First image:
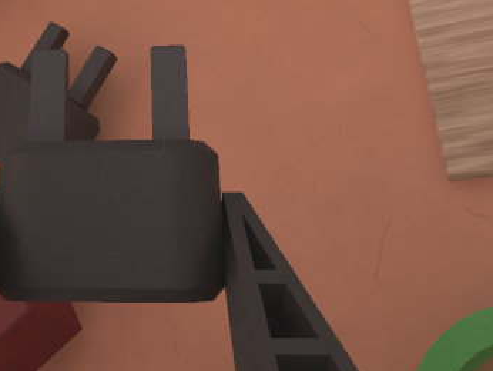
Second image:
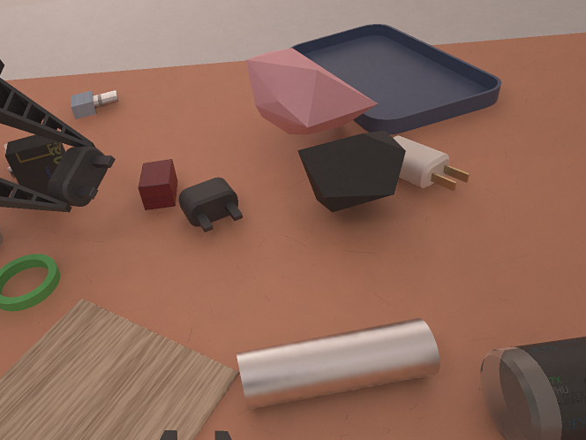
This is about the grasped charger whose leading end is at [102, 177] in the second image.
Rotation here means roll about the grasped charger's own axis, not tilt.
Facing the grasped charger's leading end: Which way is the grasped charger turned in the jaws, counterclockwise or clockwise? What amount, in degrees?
Clockwise, 7°

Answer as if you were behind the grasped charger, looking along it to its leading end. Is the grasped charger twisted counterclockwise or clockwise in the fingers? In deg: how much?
Counterclockwise, 7°
